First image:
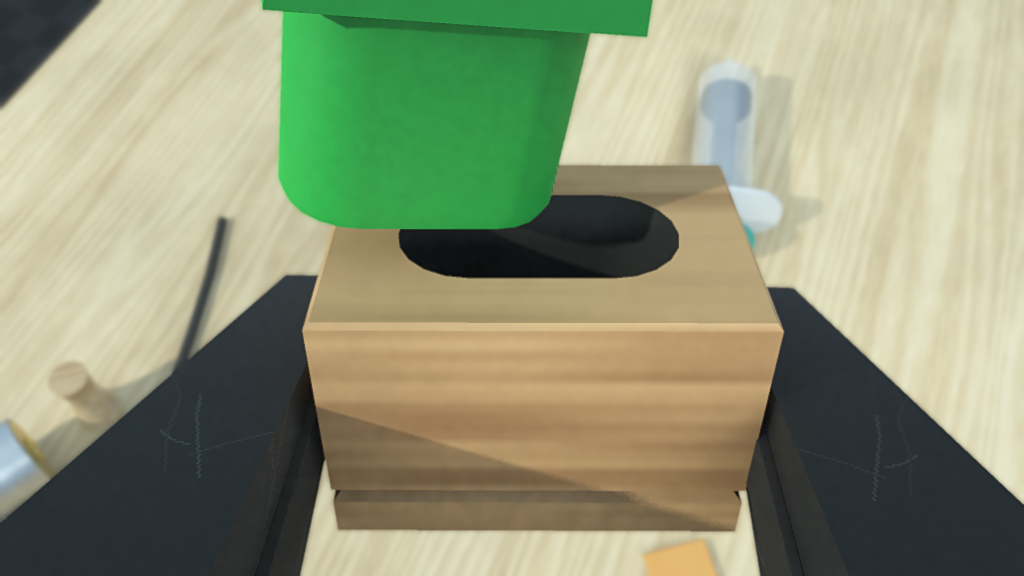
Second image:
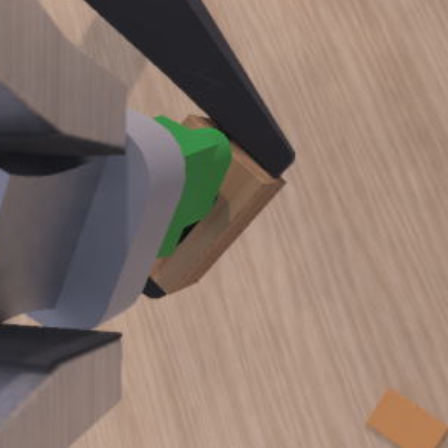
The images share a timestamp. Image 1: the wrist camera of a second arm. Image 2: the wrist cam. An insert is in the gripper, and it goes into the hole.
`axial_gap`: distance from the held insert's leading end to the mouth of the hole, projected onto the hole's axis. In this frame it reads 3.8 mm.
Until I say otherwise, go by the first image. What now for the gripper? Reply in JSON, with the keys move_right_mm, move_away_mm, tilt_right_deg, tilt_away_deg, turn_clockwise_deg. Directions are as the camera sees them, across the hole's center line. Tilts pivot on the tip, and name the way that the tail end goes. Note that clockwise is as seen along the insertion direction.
{"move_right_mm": 9.4, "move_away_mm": -0.7, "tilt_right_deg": -10, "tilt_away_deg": 0, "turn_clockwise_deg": 15}
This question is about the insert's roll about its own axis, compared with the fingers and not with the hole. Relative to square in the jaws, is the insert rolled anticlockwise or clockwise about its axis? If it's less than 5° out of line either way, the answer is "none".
Clockwise
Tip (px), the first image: (418, 191)
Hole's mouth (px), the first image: (538, 233)
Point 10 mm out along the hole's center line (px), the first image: (541, 120)
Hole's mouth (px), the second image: (177, 206)
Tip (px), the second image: (200, 175)
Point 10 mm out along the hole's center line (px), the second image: (162, 208)
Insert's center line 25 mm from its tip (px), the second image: (146, 193)
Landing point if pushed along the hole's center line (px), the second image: (205, 174)
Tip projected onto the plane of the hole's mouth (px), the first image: (420, 231)
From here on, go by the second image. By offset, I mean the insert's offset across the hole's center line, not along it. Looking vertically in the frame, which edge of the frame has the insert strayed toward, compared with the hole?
The top edge
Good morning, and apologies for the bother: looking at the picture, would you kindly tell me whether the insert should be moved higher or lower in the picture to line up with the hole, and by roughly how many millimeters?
Lower, by 6.5 mm
